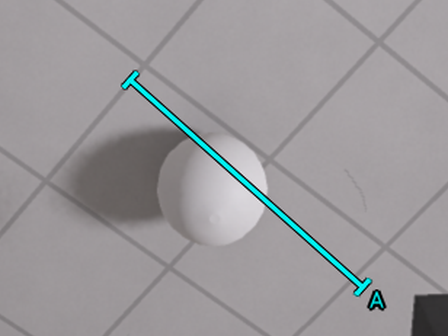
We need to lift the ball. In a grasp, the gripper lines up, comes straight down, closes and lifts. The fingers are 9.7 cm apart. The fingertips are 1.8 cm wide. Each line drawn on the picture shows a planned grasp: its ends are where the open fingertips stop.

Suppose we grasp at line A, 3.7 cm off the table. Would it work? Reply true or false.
false
